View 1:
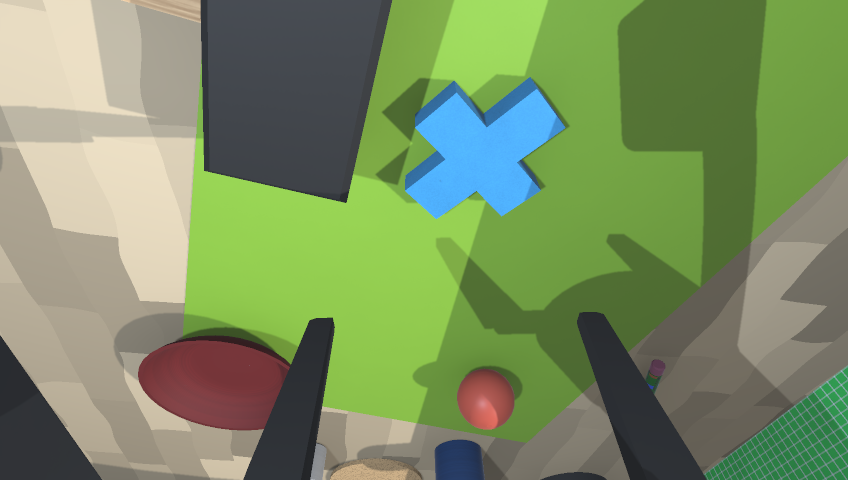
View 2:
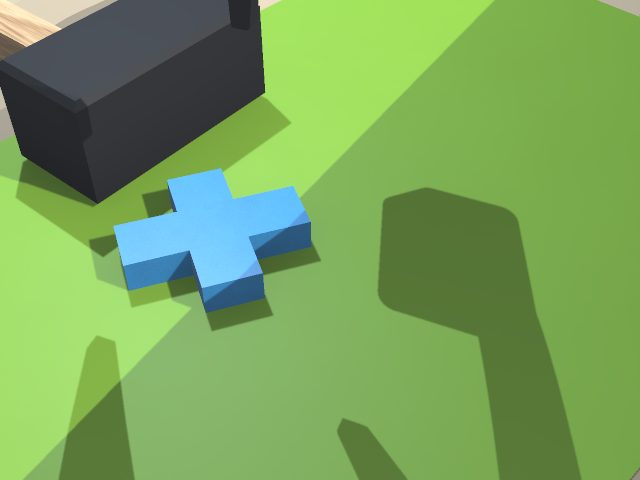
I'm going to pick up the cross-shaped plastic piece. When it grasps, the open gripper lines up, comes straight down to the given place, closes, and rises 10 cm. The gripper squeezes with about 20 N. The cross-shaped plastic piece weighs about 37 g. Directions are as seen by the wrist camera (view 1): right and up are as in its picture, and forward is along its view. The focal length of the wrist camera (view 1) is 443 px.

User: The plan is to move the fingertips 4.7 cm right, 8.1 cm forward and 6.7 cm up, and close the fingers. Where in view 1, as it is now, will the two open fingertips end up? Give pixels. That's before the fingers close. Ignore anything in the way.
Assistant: (462, 154) and (615, 151)

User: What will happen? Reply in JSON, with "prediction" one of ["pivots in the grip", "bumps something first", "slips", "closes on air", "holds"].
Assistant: {"prediction": "bumps something first"}

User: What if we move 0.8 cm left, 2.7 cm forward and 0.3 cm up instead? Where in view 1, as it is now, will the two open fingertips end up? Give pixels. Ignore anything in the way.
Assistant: (328, 299) and (531, 295)

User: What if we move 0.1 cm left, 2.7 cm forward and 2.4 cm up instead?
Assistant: (345, 242) and (549, 238)
